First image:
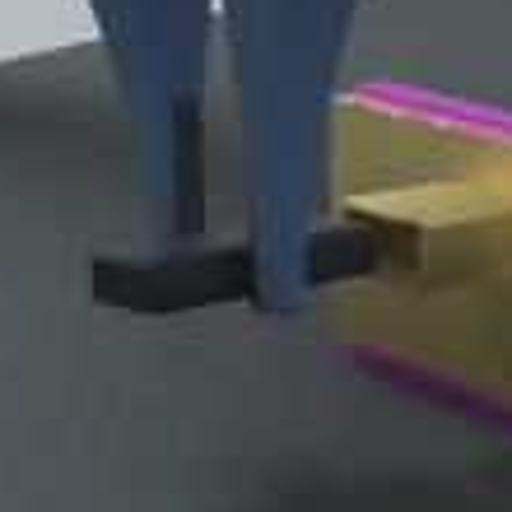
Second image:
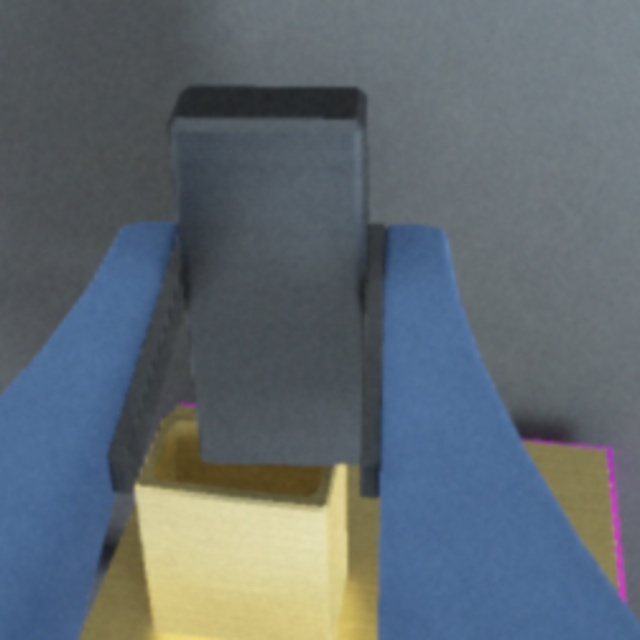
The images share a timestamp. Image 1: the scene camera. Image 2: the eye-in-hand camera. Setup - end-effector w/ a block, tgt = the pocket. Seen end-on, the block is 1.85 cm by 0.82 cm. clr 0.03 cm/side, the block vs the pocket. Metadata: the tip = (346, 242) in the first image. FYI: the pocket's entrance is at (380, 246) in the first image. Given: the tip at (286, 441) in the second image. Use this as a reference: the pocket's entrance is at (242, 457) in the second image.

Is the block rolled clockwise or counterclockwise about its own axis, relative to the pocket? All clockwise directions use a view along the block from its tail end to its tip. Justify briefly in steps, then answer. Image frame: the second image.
Across its tip, its midline runs from (212, 439) to (360, 442)
Matched to the pocket, that would run from (214, 433) to (360, 449)
So it's rolled about 7° counterclockwise
=> Counterclockwise
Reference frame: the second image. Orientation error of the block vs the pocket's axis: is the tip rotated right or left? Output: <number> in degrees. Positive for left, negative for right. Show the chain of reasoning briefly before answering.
Tip at (286, 441)
30 mm back along its center line: (275, 219)
If it were straight, that would be at (275, 219)
The difference has a component of 0.0 px left
At about 10.02 px/mm, that's 0.0 / 10.02 = 0.0 mm
Its tail end leans asin(0.0 / 30) = 0° that way
=> 0
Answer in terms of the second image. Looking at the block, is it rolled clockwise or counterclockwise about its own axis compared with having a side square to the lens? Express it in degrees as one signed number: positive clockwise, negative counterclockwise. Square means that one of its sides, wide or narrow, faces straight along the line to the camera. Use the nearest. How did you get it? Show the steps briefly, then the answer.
Across its tip, its midline runs from (212, 439) to (360, 442)
Square to the camera, that would run from (211, 447) to (360, 434)
So it's rolled about 8° clockwise
=> 8
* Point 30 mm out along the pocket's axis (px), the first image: (228, 274)
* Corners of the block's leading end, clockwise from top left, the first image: (314, 218), (376, 228), (378, 267), (316, 256)
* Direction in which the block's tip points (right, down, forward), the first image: [0.76, -0.08, 0.64]
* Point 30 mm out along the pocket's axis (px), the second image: (225, 241)
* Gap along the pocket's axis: 3.1 mm
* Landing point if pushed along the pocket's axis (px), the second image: (287, 461)
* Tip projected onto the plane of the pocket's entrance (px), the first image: (361, 240)
